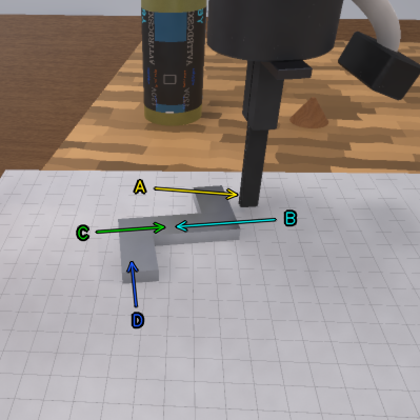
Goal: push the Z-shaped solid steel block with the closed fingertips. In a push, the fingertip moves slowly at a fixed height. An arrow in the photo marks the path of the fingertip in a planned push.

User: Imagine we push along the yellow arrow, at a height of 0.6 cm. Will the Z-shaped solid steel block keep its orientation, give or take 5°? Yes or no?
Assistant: No
